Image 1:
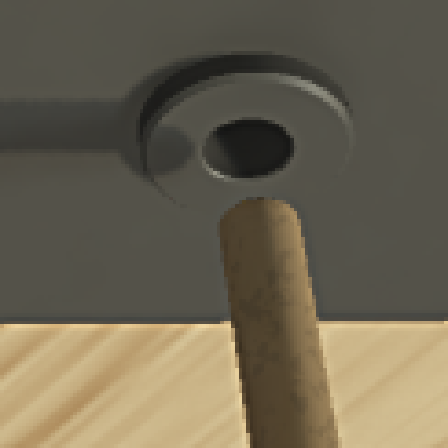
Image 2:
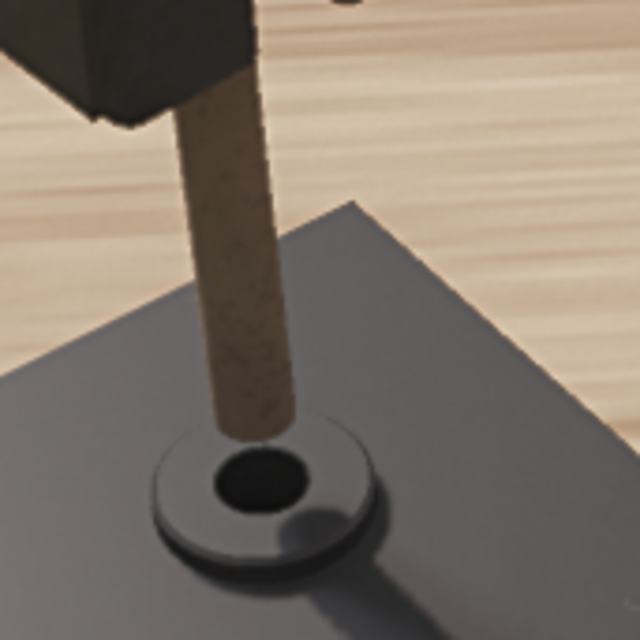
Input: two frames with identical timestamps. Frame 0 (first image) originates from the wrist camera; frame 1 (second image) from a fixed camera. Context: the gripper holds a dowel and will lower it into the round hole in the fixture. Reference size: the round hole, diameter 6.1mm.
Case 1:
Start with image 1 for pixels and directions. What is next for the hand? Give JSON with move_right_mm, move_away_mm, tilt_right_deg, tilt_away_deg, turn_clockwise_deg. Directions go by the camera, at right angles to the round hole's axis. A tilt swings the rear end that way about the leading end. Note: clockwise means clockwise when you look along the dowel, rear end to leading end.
{"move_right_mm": 0.0, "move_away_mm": 0.0, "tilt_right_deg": 0, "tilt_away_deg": 0, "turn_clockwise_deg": 0}
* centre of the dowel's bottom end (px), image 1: [257, 218]
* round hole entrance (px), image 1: [247, 150]
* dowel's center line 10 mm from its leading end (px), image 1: [279, 356]
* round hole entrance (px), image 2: [262, 480]
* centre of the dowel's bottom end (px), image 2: [255, 420]
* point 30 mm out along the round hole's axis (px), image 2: [221, 115]
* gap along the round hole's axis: 5.4 mm
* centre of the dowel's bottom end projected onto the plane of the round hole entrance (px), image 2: [262, 481]
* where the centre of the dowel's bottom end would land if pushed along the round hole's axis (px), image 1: [246, 150]
